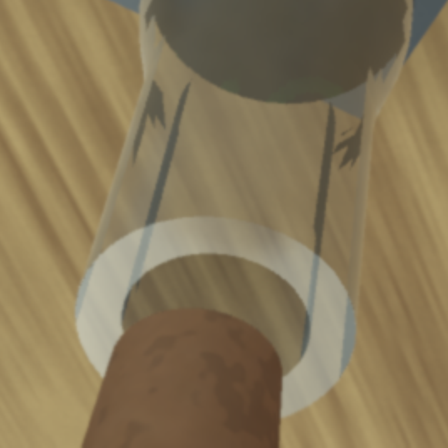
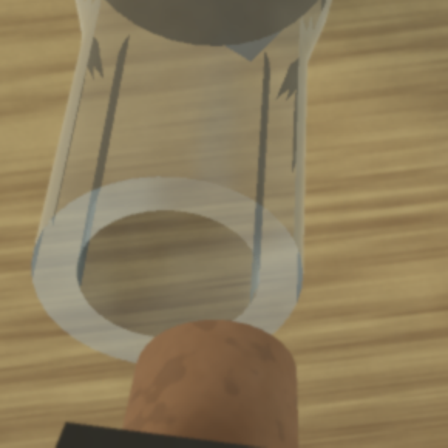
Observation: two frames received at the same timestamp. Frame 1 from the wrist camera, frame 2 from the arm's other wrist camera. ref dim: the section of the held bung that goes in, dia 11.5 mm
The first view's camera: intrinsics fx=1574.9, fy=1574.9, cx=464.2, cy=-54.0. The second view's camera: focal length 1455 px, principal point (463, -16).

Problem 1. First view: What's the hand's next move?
Shift the held bung 0.6 mm right and 3.8 mm away from the camera. Then push it straight in.
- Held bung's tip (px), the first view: (196, 372)
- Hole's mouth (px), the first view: (216, 326)
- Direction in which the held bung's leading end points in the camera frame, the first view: [-0.01, -0.50, 0.86]
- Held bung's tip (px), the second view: (216, 374)
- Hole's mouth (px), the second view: (168, 276)
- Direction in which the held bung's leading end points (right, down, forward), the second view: [-0.06, -0.58, 0.81]
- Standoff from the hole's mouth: 8.0 mm
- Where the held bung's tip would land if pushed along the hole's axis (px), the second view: (223, 283)
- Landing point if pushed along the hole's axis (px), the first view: (214, 281)
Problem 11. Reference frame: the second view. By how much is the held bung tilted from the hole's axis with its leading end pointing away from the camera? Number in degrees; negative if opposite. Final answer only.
-0.7
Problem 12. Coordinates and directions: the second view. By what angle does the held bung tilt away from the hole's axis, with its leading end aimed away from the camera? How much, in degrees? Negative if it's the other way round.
-0.7
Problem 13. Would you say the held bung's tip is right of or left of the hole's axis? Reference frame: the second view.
Right
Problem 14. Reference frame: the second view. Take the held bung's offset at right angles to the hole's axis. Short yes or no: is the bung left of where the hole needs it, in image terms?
No
